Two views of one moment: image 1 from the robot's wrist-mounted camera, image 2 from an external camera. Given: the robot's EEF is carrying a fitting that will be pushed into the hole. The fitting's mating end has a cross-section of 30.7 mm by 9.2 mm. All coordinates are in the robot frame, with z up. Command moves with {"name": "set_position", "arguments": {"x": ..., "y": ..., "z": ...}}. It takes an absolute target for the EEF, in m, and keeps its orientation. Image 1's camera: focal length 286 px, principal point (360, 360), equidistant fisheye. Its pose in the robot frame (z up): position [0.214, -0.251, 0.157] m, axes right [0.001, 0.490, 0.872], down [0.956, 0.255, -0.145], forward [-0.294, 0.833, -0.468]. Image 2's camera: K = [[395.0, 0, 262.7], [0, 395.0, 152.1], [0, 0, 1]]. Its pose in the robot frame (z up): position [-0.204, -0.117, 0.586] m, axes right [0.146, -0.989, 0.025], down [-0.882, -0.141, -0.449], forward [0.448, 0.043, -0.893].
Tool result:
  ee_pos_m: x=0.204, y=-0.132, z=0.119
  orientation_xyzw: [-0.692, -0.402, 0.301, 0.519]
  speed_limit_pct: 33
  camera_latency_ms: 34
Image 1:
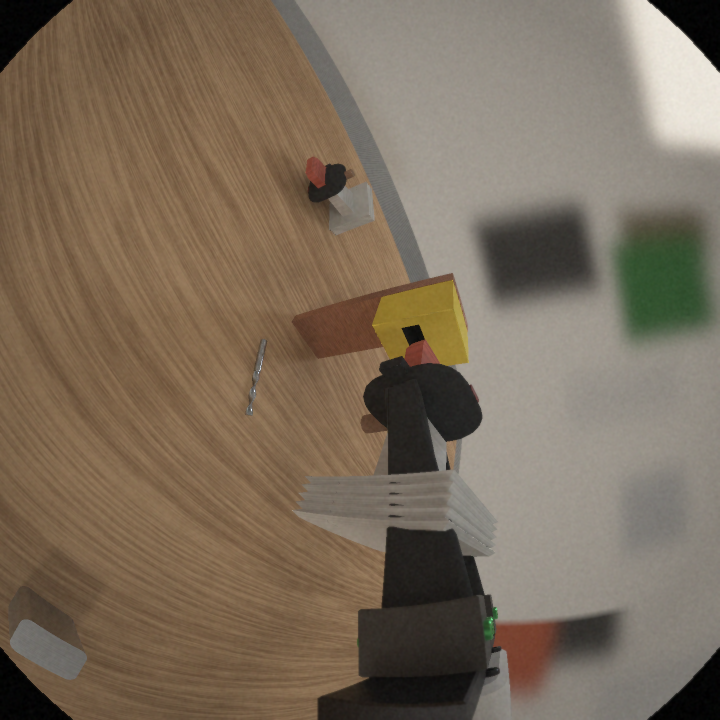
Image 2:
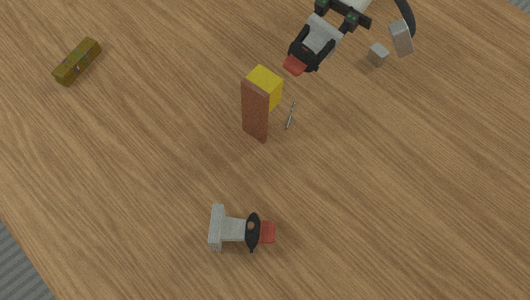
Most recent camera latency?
34 ms
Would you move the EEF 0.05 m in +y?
{"name": "set_position", "arguments": {"x": 0.204, "y": -0.082, "z": 0.119}}
